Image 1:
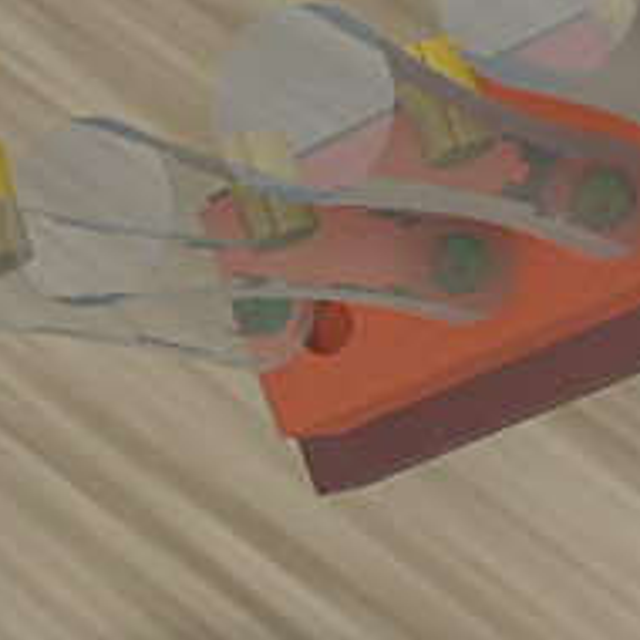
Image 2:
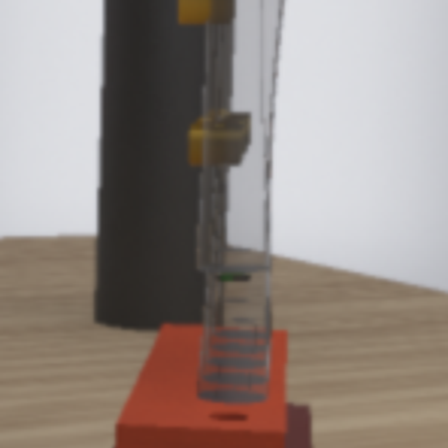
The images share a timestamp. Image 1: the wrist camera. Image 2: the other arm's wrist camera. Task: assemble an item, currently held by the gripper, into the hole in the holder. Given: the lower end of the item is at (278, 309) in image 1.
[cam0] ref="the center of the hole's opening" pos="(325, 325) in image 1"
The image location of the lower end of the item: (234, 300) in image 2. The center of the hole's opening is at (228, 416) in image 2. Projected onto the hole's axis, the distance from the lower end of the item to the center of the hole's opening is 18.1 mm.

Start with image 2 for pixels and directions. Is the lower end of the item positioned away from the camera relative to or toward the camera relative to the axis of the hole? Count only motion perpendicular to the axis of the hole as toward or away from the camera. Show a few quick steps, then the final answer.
Image 2: tip at (234, 300), hole at (228, 416)
Image 1: tip at (278, 309), hole at (325, 325)
Let g be the gap along the axis, d the offset away from image 2's camera, and s the offset to the right in image 2
s ≈ 0.2 mm
In image 2 it looks 18.4 mm out along the axis: 0.98 g + 0.21 d = 18.4
In image 1 it looks 4.4 mm out along the axis: 0.4 g - 0.82 d - 0.41 s = 4.4
Solving: g = 18.1 mm, d = 3.3 mm
=> away
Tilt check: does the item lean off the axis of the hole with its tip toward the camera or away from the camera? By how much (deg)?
toward, 1 degree
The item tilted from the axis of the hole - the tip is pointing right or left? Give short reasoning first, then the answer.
Tip at (234, 300)
30 mm back along its center line: (234, 110)
If it were straight, that would be at (241, 110)
The difference has a component of 7.5 px left
At about 6.37 px/mm, that's 7.5 / 6.37 = 1.2 mm
Its back end leans asin(1.2 / 30) = 2° that way, so its tip points right
=> right
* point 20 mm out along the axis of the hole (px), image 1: (239, 322)
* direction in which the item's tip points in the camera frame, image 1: [0.40, 0.06, 0.92]
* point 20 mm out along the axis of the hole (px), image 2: (233, 291)
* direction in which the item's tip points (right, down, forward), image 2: [0.00, 1.00, 0.08]
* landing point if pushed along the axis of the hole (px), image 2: (229, 412)
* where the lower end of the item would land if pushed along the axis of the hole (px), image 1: (353, 313)
